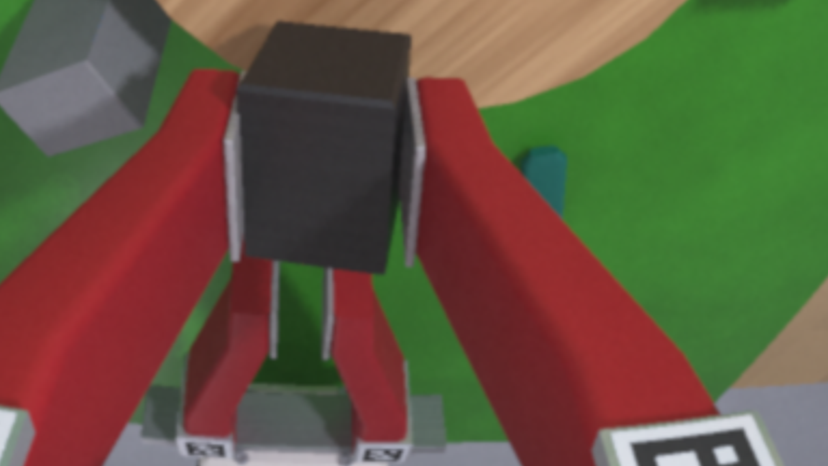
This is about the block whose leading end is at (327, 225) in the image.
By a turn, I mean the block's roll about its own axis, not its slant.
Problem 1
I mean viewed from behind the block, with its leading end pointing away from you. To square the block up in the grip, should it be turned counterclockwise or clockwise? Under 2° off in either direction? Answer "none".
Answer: counterclockwise
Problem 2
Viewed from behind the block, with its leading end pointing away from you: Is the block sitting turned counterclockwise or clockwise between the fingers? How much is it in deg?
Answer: 10° clockwise
